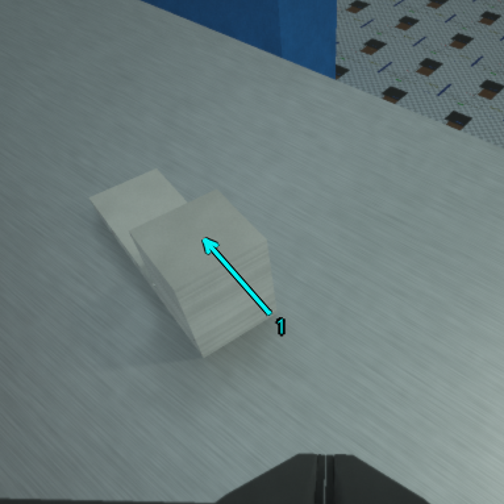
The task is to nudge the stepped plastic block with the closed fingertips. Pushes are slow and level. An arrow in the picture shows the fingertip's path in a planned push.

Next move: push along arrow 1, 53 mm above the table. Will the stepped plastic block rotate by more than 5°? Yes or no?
No
